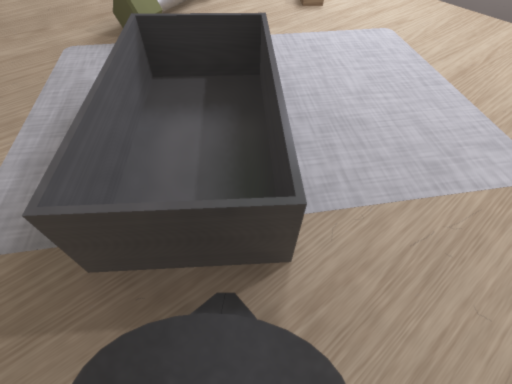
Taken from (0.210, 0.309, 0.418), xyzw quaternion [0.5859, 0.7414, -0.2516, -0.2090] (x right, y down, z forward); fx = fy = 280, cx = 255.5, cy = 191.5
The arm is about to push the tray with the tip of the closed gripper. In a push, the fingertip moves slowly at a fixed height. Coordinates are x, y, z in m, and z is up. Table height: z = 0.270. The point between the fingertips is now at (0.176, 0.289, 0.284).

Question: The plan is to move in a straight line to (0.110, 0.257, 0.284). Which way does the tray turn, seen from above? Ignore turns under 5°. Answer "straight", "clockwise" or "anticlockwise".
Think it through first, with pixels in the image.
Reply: The push goes from (226, 308) to (207, 187).
In the image, it goes mostly up.
The center of mass is at (197, 124). Projected to the push's height, it's at (199, 130).
The push's line passes through the center of mass.
Pushing up, through the center of mass, slides it with almost no turn.
Answer: straight
